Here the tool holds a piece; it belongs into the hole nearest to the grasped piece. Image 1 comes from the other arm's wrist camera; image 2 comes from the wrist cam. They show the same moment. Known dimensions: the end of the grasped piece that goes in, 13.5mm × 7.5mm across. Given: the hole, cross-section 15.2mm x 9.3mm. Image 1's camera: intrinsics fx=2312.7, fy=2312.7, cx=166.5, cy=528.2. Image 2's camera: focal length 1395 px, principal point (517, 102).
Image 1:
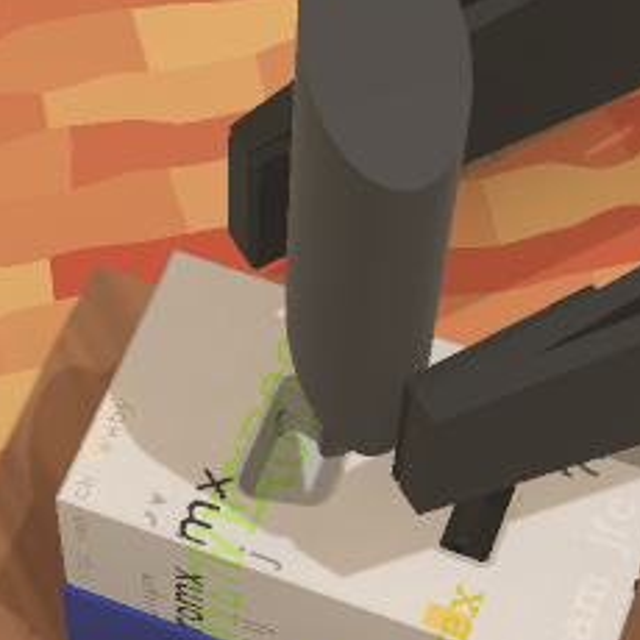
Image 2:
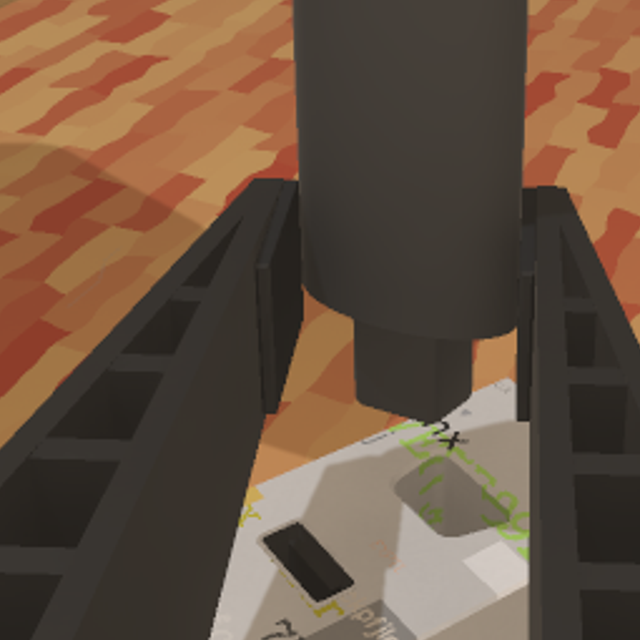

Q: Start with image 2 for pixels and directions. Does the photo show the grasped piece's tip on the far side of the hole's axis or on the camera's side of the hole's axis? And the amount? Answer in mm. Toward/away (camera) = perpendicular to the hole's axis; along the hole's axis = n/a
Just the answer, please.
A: 1.5 mm to the camera's side
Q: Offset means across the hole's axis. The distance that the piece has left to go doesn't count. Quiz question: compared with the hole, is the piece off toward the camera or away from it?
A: Toward it
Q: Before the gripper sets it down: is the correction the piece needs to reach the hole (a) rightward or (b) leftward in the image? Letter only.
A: a
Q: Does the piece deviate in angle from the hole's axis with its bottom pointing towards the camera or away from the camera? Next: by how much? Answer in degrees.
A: 1° towards
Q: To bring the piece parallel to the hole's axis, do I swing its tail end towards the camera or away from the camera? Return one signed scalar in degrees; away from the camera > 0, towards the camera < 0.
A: -1
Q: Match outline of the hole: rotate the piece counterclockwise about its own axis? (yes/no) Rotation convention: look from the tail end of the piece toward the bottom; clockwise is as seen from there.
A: no
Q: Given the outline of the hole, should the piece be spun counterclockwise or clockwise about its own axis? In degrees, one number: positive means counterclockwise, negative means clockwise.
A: -28
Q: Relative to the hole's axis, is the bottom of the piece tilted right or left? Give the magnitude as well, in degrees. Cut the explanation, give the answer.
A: 1° right
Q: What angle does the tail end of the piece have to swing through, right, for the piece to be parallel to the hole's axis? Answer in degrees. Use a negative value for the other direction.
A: 1
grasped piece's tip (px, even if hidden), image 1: (348, 396)
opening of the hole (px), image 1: (301, 440)
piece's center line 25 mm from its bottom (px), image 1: (362, 260)
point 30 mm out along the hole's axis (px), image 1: (313, 286)
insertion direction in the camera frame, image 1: [0.02, 0.44, 0.90]
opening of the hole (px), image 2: (448, 494)
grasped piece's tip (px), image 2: (408, 397)
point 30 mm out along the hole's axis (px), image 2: (452, 282)
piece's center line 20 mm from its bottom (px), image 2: (407, 246)
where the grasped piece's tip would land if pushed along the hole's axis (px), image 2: (407, 502)
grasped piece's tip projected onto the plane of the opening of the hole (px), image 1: (340, 468)
